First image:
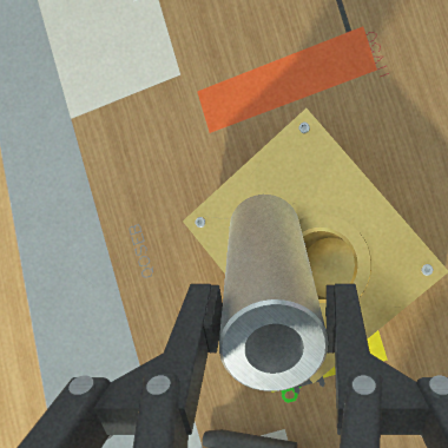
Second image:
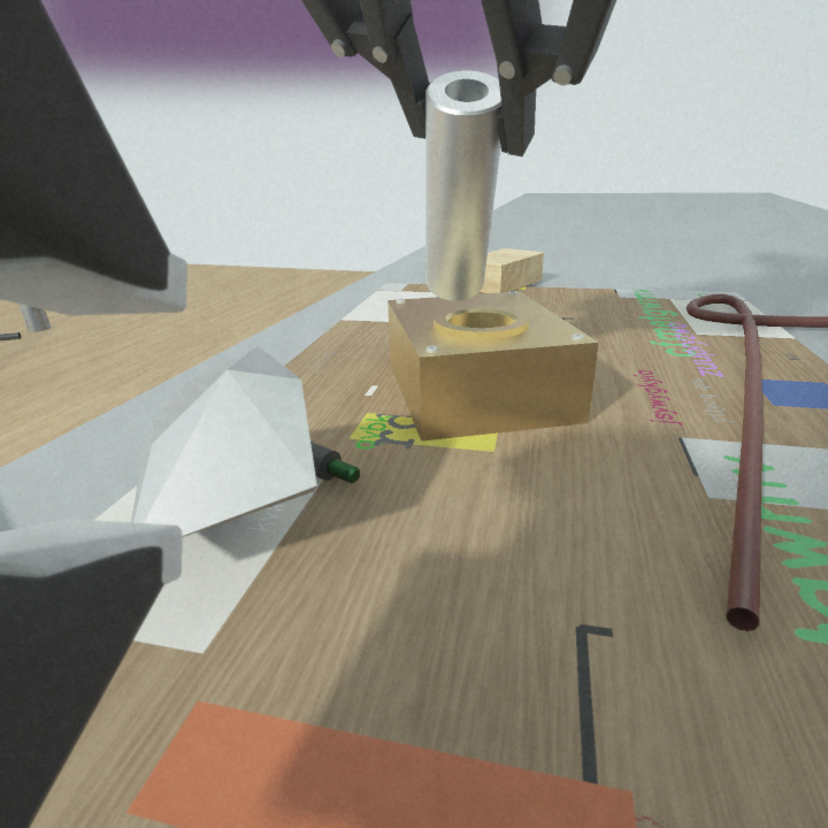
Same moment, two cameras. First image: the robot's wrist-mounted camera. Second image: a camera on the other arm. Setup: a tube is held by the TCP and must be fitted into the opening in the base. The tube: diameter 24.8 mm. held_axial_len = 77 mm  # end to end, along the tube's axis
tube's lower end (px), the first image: (264, 227)
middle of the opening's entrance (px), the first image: (319, 265)
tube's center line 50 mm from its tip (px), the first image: (270, 293)
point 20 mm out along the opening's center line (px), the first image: (309, 262)
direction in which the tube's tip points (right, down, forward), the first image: [-0.12, -0.45, 0.89]
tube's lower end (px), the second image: (454, 279)
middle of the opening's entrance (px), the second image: (480, 317)
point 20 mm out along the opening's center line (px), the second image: (482, 266)
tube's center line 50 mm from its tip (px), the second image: (461, 171)
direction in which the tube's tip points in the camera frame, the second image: [0.02, 0.54, 0.84]
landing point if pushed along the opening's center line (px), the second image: (454, 305)
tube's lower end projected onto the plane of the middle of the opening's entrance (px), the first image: (272, 231)
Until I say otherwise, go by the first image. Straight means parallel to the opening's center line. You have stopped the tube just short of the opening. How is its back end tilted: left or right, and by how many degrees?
Right, 16°
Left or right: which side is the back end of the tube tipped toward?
Right
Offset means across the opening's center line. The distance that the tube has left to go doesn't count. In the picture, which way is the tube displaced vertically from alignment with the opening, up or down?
Up
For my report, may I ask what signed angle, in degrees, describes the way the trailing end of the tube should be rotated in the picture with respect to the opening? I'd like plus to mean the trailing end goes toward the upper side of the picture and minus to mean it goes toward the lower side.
+27°
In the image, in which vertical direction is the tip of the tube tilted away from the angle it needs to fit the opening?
Up
